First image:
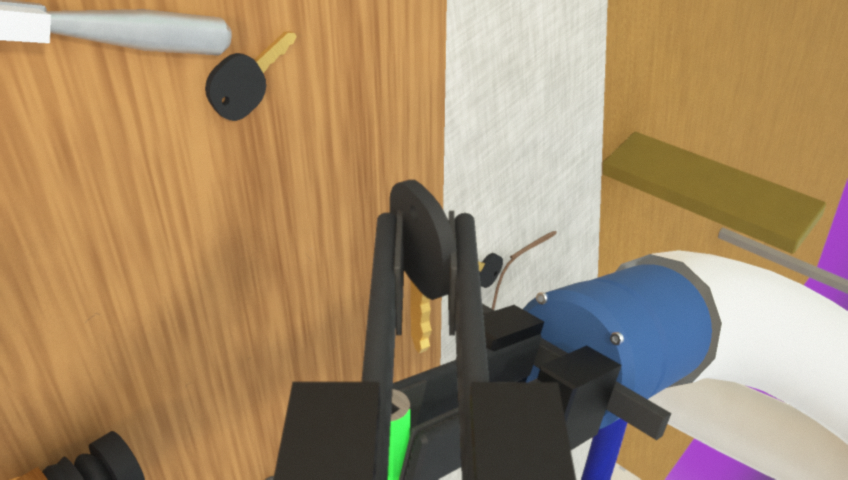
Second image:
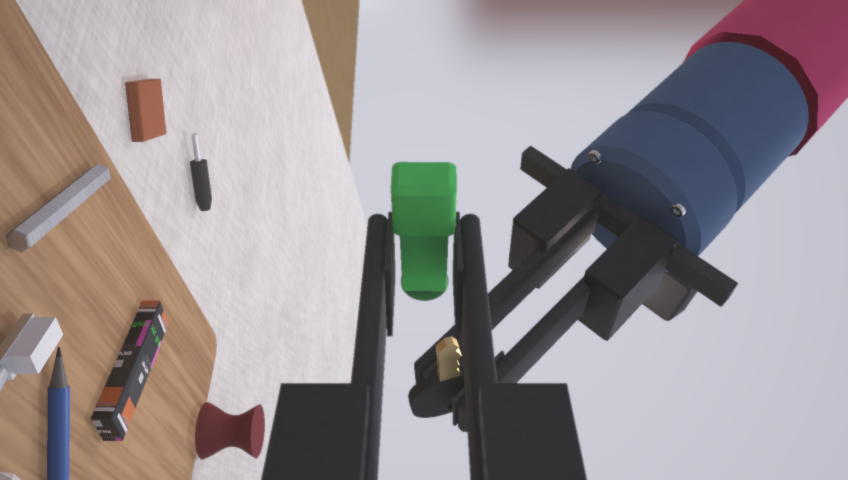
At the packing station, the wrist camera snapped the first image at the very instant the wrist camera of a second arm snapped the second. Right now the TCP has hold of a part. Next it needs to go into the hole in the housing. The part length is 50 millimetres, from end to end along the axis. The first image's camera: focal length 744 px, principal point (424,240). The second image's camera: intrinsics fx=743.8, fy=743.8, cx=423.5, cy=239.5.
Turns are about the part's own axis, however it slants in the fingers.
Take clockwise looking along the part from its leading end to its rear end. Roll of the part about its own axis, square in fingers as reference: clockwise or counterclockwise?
clockwise
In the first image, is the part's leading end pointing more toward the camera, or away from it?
away
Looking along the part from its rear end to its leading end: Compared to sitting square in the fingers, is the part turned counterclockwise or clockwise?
counterclockwise
